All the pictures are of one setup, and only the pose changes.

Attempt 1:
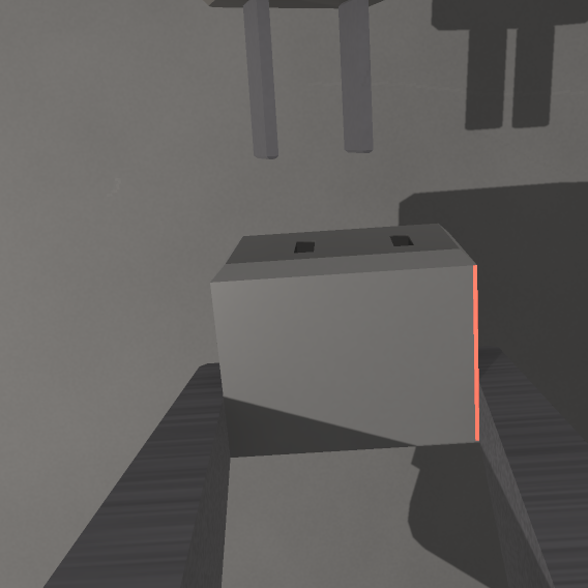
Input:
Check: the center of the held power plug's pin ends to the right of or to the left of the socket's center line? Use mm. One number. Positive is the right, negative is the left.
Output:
-4.4
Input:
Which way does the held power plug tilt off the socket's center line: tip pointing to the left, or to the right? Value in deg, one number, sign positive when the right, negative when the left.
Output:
-1
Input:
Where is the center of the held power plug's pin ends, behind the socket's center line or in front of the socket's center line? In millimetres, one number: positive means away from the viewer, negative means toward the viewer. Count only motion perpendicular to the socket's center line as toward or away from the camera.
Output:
+1.8
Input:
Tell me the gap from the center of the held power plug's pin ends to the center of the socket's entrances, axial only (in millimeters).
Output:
11.5 mm

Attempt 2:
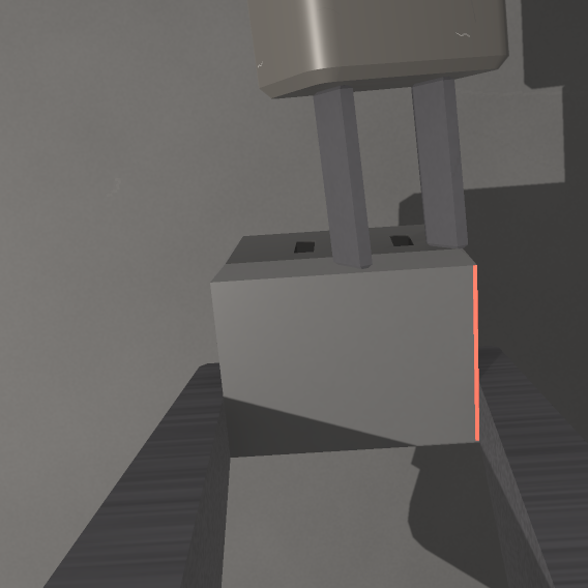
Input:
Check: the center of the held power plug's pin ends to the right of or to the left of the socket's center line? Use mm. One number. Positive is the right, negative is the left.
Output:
+5.8
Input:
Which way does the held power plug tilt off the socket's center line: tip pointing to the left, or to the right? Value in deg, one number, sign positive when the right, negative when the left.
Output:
+3
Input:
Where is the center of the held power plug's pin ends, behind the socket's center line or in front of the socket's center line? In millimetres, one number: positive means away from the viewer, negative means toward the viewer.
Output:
-12.4
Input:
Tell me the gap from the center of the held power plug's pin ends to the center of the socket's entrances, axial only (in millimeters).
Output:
0.7 mm

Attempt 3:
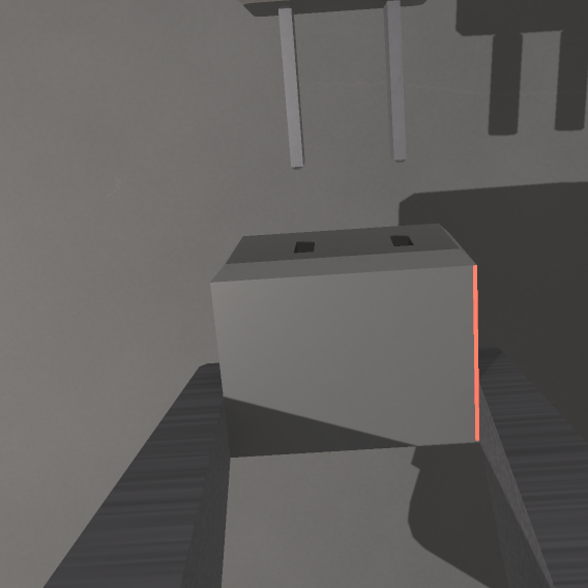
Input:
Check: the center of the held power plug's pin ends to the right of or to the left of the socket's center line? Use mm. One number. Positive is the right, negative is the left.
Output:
0.0
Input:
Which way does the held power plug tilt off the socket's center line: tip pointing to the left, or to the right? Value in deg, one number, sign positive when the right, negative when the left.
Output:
0
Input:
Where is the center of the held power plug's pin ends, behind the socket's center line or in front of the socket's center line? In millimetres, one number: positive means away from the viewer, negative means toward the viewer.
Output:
0.0
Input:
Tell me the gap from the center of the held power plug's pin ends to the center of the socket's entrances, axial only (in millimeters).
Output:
10.3 mm

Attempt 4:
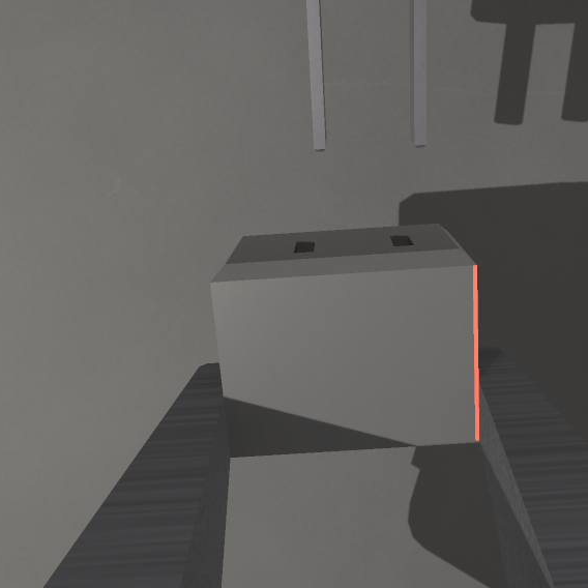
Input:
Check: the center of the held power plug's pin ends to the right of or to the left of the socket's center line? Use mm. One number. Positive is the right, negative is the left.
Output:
+2.8
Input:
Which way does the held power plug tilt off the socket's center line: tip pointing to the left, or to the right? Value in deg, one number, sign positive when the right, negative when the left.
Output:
-1
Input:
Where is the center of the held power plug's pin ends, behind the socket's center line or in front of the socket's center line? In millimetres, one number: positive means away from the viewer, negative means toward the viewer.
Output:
+3.1
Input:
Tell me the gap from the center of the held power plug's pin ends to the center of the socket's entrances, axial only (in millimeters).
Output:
12.1 mm

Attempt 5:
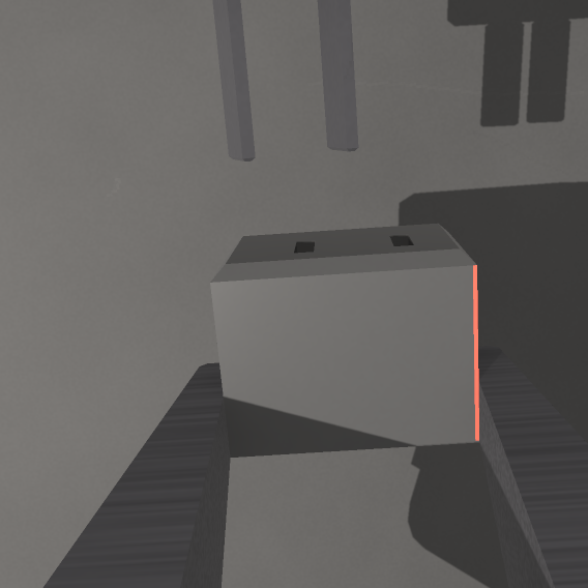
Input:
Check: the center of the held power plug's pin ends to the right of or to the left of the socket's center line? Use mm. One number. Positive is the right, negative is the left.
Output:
-6.6
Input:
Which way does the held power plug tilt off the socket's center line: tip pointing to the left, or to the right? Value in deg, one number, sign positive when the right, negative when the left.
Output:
0
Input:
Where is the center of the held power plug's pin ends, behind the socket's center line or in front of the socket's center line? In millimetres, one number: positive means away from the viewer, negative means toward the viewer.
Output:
-5.7
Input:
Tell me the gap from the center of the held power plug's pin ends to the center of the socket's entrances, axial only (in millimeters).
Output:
12.3 mm

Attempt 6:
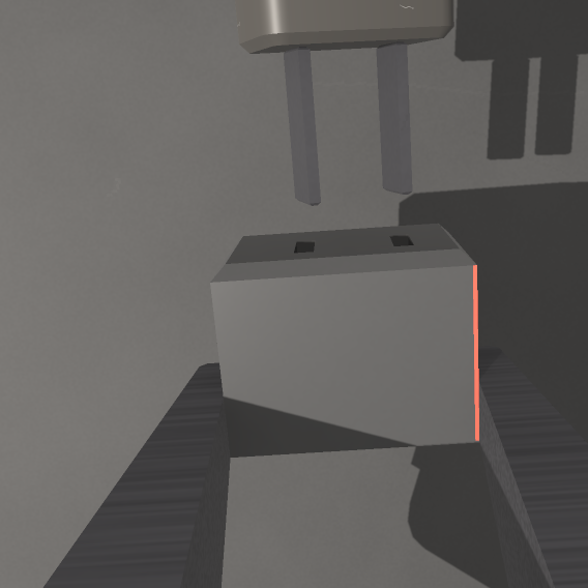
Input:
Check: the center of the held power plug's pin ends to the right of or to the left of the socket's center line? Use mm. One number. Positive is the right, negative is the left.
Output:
+0.4
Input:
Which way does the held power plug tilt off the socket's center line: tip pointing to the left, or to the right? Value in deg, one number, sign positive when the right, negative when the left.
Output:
0
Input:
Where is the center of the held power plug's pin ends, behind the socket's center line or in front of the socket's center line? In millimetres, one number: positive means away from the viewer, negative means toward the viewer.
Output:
+2.3
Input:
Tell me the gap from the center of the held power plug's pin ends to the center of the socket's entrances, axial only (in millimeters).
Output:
5.7 mm

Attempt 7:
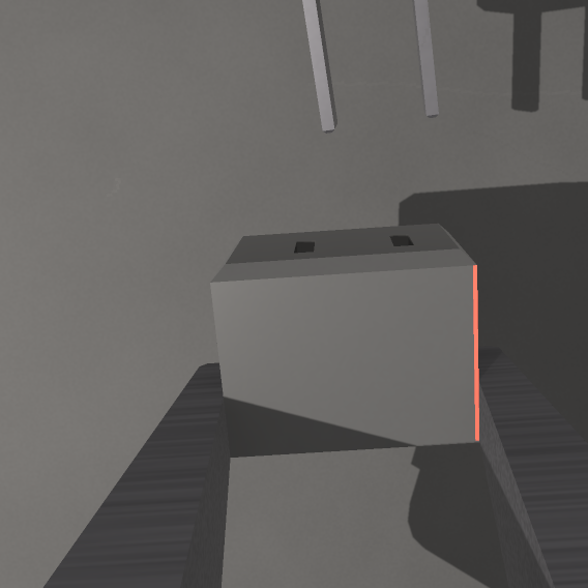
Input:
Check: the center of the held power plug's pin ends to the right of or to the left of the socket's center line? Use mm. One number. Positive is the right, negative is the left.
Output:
+4.4
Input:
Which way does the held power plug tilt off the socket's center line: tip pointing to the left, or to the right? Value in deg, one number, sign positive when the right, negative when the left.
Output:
+5
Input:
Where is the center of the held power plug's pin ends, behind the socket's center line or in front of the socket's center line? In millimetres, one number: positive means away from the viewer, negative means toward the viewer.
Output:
+0.3
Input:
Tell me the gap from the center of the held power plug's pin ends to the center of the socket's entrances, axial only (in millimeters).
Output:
15.2 mm

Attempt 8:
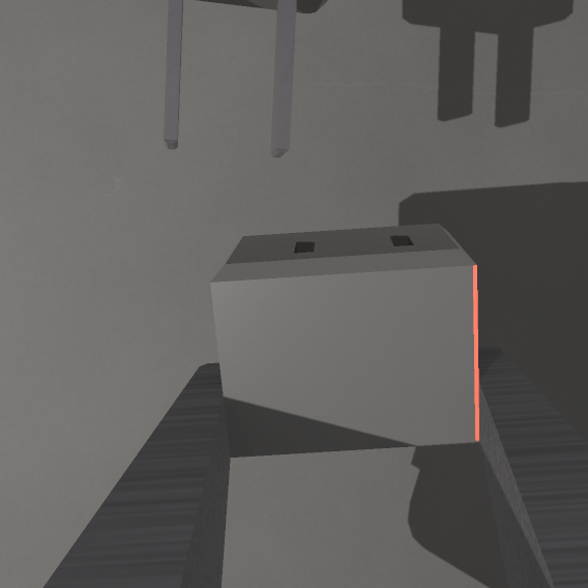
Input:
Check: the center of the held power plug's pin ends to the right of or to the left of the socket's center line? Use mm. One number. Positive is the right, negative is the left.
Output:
-14.8
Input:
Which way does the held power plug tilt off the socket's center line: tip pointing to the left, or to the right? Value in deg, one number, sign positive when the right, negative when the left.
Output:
-8
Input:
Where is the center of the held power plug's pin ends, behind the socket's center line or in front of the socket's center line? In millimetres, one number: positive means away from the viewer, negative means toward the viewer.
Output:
-5.6
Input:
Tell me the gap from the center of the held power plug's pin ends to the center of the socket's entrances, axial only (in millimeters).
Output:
13.4 mm
